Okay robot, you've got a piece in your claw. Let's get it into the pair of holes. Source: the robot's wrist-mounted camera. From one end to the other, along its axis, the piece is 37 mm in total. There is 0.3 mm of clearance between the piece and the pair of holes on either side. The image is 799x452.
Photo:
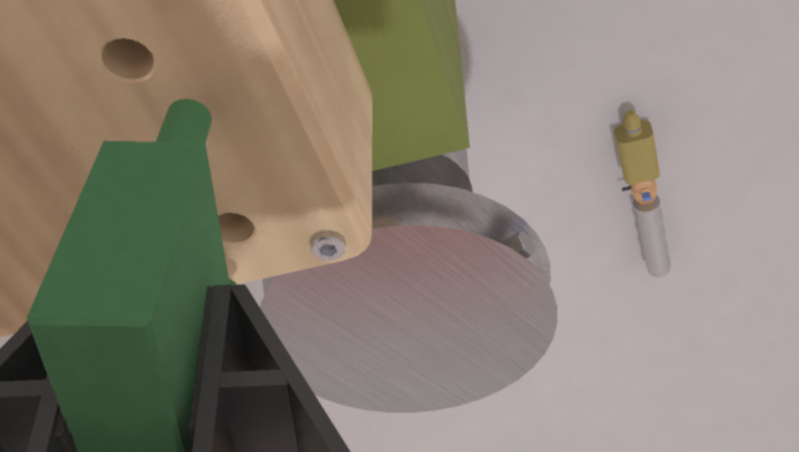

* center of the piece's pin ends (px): (207, 206)
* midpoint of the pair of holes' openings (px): (183, 151)
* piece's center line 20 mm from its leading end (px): (172, 330)
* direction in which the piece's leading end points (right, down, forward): [0.00, -0.64, 0.76]
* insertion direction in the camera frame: [-0.06, -0.69, 0.72]
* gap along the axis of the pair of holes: 2 mm
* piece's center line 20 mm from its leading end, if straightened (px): (185, 336)
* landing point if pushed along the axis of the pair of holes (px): (209, 193)

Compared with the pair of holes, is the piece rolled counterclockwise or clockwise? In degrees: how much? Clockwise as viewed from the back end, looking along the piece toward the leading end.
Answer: 16 degrees clockwise

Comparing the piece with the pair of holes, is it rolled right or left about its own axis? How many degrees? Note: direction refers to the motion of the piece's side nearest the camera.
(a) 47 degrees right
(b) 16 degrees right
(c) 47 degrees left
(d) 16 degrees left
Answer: b

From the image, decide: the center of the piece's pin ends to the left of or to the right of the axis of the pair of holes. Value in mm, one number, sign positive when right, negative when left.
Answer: +4

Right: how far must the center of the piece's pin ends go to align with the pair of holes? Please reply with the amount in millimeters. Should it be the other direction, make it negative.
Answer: -4

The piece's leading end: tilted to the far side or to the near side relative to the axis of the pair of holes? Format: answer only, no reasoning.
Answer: far side

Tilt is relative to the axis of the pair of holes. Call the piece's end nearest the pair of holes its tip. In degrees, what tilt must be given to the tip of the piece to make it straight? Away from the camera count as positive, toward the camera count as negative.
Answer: -2°

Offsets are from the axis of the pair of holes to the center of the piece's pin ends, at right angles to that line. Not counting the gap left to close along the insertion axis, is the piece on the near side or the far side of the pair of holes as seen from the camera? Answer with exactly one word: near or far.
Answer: far

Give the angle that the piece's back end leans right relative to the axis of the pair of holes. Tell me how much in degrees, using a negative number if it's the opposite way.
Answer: -4
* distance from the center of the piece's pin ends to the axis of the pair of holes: 7 mm
